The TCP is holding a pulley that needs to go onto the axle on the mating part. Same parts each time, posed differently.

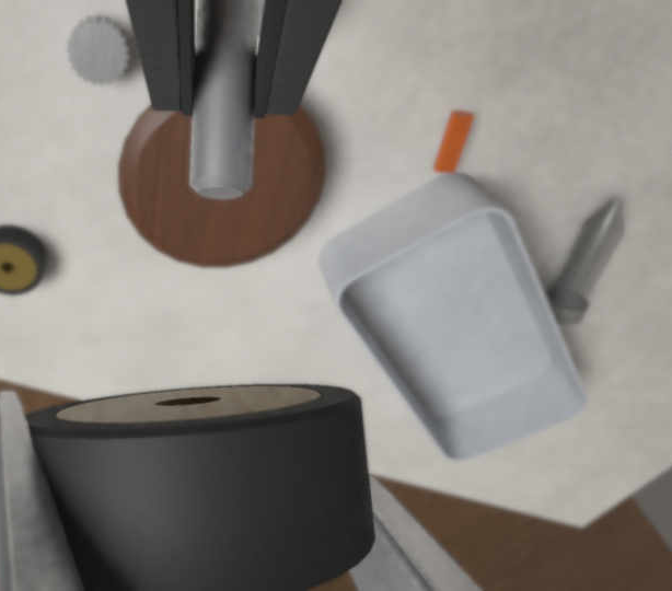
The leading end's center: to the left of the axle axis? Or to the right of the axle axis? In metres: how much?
left, 0.0032 m
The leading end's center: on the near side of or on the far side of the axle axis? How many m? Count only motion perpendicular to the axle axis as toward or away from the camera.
near side, 0.0014 m

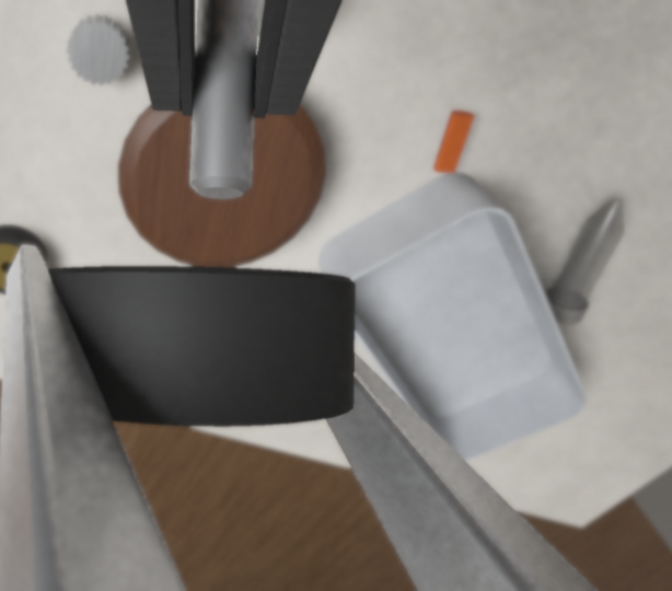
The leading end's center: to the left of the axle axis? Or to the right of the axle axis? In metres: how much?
left, 0.0031 m
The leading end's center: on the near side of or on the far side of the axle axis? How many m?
far side, 0.0034 m
